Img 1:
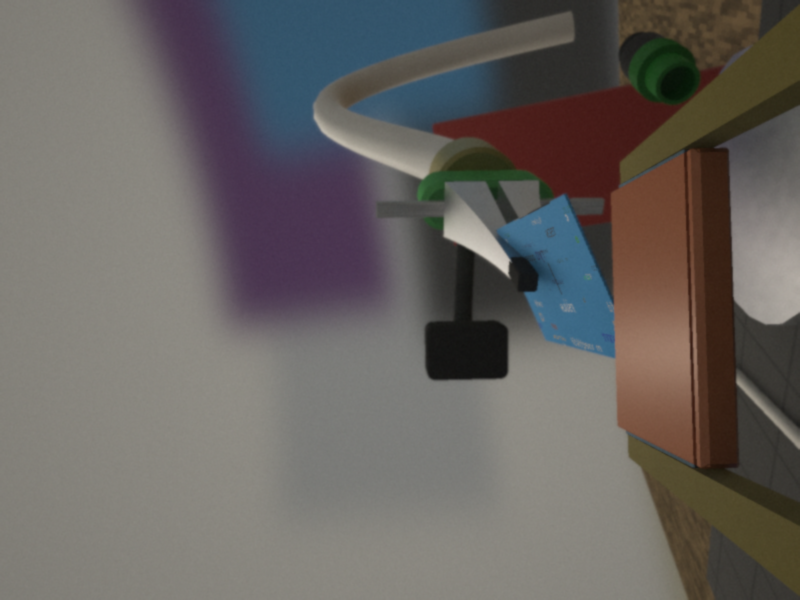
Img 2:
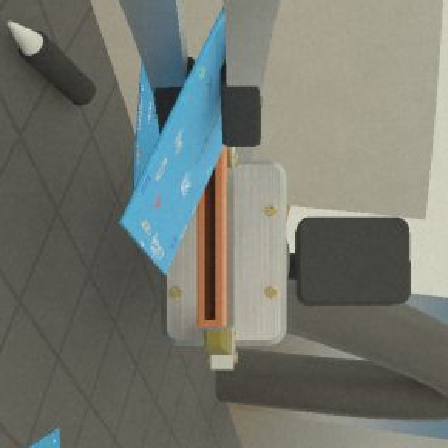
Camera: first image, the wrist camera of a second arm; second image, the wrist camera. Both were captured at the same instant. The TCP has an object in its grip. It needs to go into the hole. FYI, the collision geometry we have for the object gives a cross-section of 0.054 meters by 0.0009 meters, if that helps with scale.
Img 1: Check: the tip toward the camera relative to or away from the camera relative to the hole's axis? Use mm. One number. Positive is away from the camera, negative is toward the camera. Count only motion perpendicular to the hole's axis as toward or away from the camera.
0.9
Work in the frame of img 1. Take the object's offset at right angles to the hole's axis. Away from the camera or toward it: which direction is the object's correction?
Toward the camera.
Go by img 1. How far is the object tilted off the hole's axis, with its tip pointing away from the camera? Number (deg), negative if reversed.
2
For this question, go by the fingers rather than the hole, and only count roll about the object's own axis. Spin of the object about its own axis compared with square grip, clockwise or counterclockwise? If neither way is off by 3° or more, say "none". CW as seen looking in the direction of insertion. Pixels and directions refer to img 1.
clockwise
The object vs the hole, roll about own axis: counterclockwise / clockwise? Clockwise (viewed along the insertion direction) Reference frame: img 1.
clockwise
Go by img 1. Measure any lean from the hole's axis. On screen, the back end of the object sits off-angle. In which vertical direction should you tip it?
Down
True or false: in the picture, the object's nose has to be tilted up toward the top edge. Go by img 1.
True
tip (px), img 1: (603, 279)
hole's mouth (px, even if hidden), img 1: (627, 308)
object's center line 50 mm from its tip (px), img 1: (547, 283)
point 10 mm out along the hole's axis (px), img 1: (611, 308)
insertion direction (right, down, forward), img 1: [0.02, -0.02, -1.00]
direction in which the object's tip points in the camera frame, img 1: [0.05, 0.01, -1.00]
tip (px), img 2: (206, 181)
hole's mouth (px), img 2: (210, 221)
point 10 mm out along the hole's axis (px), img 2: (208, 216)
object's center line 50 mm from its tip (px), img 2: (200, 130)
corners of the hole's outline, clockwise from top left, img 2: (205, 126), (215, 125), (215, 319), (204, 319)
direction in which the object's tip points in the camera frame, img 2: [-0.03, -0.08, 1.00]
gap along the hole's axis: 16.1 mm
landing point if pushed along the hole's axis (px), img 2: (209, 191)
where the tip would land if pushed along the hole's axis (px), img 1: (627, 275)
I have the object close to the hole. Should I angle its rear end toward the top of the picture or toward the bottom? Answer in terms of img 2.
Bottom
